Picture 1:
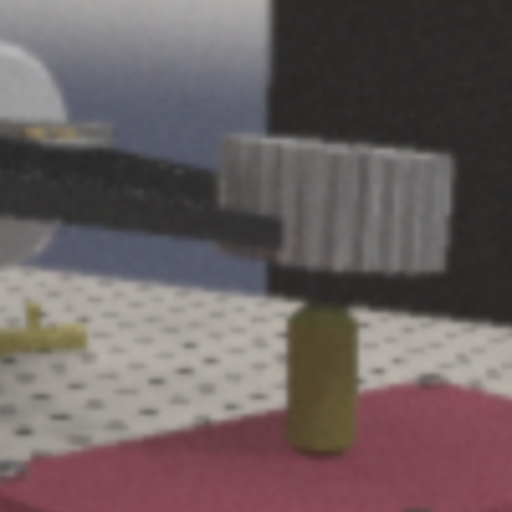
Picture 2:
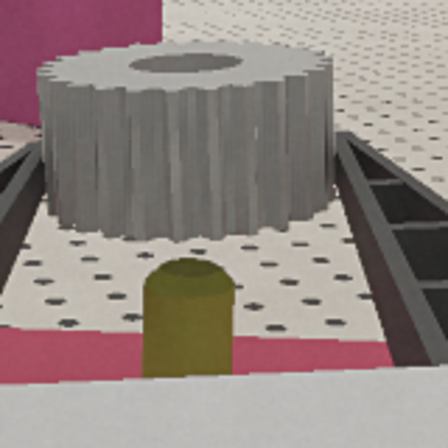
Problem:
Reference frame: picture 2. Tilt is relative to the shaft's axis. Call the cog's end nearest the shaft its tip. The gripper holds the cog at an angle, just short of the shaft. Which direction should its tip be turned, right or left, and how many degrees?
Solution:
Left, 4 degrees

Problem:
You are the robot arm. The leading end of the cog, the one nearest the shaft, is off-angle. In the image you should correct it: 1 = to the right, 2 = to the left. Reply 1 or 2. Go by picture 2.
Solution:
2
